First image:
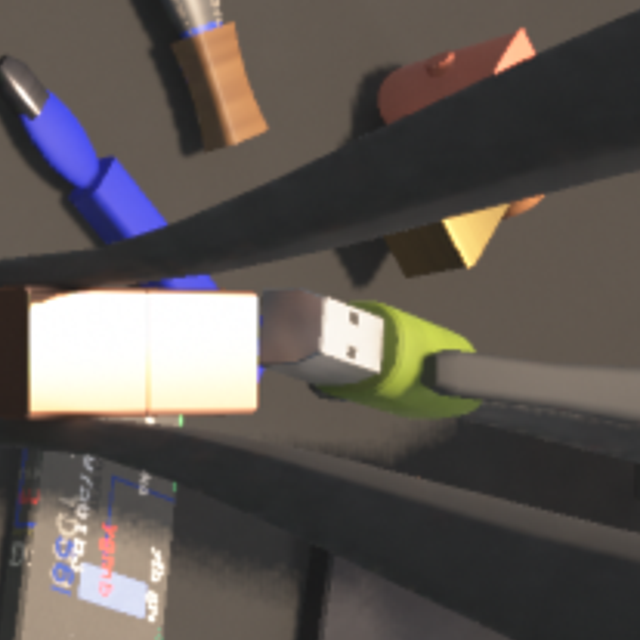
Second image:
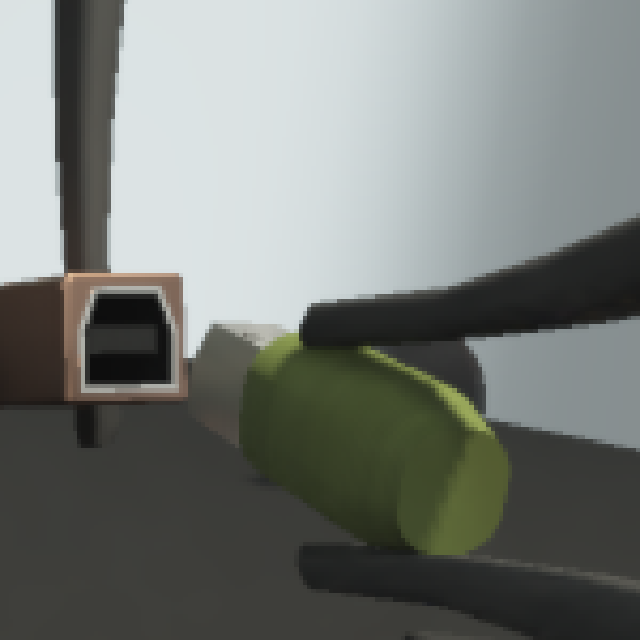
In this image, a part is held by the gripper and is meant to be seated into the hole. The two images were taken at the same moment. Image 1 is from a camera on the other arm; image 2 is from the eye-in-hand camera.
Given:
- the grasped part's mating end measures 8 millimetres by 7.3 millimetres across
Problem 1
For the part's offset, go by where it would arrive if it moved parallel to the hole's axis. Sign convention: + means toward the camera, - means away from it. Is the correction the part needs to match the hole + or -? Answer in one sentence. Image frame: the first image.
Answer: The correction is +.
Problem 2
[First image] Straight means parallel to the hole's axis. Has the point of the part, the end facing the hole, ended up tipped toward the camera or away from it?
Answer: Toward the camera
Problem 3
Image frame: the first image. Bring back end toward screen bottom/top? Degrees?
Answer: Toward screen top, 10°
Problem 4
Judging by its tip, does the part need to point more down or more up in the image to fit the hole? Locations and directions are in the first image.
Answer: down
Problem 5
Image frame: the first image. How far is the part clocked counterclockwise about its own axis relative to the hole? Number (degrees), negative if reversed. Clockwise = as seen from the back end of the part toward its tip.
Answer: -3
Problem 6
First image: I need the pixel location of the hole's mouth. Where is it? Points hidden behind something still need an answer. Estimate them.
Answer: [218, 352]
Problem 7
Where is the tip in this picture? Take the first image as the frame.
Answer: [290, 326]
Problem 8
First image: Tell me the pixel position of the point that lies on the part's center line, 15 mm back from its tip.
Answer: [364, 352]
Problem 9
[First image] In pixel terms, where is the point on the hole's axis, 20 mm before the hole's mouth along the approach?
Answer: [368, 352]
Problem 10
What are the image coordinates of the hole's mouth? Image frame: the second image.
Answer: [128, 338]
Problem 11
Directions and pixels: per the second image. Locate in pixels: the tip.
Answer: [238, 368]
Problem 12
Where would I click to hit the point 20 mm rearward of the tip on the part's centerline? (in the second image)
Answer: [349, 432]
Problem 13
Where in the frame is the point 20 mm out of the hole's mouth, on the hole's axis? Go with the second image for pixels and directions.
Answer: [265, 328]
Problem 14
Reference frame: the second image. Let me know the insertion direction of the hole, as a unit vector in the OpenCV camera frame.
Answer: [-0.44, -0.01, 0.90]
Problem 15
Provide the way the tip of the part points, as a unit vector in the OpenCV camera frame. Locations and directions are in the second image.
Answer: [-0.27, -0.27, 0.93]
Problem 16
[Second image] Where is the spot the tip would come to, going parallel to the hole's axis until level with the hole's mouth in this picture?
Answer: [157, 372]
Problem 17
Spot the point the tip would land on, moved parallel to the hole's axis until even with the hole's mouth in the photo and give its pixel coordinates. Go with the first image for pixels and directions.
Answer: [197, 325]
